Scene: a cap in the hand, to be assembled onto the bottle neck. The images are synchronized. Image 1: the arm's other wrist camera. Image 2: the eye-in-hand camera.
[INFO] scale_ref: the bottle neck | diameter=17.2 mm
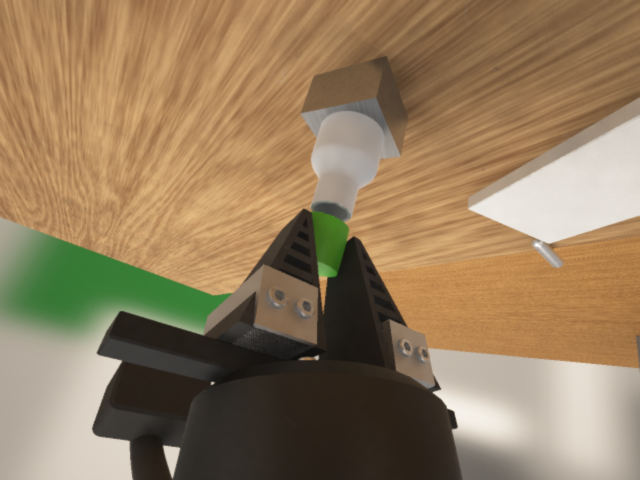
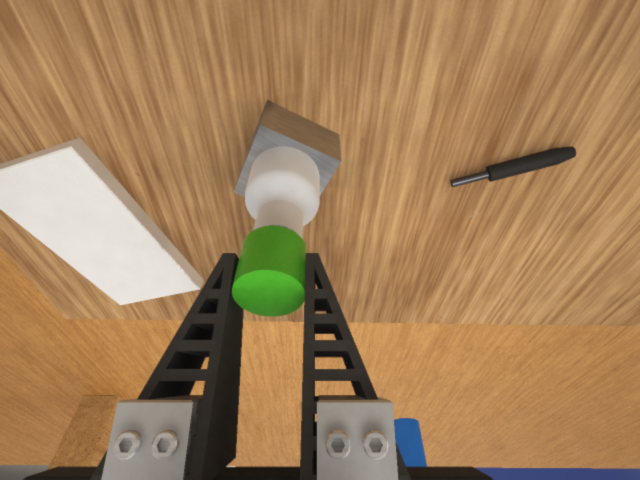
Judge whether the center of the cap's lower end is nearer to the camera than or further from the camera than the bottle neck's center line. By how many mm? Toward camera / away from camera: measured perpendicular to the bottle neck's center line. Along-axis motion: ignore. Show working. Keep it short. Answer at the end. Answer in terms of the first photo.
The first photo: leading end at (324, 223), bottle neck at (330, 212)
The second photo: leading end at (275, 249), bottle neck at (276, 244)
Let g be the gap along the axis, d the offset away from the first photo's camera, and s the offset to the right in the first photo
s ≈ -1.1 mm
In the first photo it looks 5.1 mm out along the axis: 0.89 g + 0.46 d = 5.1
In the second photo it looks 1.9 mm out along the axis: 0.72 g - 0.54 d + 0.45 s = 1.9
Solving: g = 4.7 mm, d = 1.9 mm
Final answer: Further, 1.9 mm

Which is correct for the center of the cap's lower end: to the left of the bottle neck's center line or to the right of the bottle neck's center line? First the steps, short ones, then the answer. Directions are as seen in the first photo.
Leading end at (324, 223), bottle neck at (330, 212)
Gap along the axis ≈ 4.8 mm
Pushed straight on, it lands at (327, 213)
Its miss has a component of 2.8 px to the left
Scale that way ≈ 2.46 px/mm
Offset = 2.8 / 2.46 = 1.1 mm
Final answer: Left
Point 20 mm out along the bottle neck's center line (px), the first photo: (318, 257)
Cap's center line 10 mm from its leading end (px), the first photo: (317, 246)
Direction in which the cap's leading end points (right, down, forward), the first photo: [0.28, -0.90, 0.34]
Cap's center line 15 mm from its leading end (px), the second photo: (270, 284)
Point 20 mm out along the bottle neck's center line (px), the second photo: (270, 291)
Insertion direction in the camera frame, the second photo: [0.00, -0.70, 0.71]
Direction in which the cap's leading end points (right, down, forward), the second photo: [-0.01, -0.66, 0.75]
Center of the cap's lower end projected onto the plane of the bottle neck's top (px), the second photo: (276, 239)

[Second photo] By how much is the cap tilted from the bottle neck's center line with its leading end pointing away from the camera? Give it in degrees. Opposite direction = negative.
3

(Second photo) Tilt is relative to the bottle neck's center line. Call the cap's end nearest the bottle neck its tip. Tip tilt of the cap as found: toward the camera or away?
As found, the tip is tilted 3° away from the camera.
